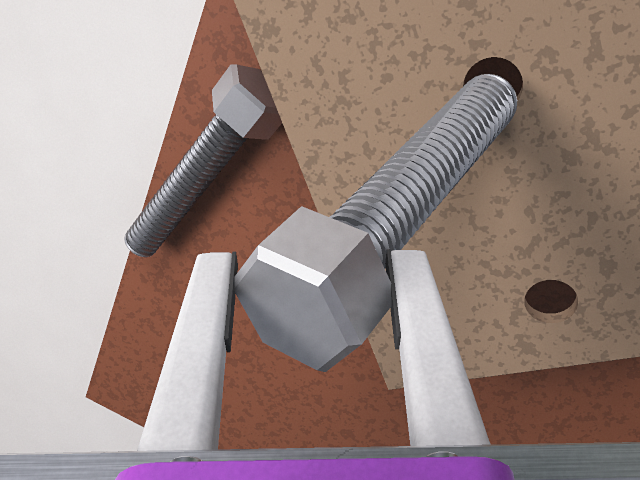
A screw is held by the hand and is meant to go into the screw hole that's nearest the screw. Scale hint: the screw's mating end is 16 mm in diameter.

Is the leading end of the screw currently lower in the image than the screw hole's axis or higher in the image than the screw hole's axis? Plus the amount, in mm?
lower, 2.5 mm

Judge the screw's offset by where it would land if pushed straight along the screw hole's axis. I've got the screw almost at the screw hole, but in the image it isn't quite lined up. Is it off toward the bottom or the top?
bottom

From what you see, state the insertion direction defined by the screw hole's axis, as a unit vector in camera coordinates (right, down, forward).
[0.25, -0.45, 0.86]

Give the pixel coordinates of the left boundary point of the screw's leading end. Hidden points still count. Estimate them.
(466, 94)

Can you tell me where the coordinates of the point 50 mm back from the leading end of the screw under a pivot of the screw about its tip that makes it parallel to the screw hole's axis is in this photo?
(483, 164)

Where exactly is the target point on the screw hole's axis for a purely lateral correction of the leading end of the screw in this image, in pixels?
(492, 90)

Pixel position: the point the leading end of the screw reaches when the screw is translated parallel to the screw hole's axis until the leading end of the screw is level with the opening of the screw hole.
(491, 95)

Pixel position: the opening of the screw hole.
(492, 86)

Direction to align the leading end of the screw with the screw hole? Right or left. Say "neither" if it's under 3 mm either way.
neither

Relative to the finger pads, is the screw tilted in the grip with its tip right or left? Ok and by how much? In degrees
right, 34 deg

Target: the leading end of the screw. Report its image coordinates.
(490, 99)

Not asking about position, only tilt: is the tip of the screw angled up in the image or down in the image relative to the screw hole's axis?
up

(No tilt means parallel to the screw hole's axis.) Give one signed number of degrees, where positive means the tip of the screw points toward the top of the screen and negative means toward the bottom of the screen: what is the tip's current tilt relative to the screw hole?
10

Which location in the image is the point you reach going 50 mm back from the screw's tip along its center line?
(408, 187)

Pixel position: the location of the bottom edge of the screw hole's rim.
(489, 114)
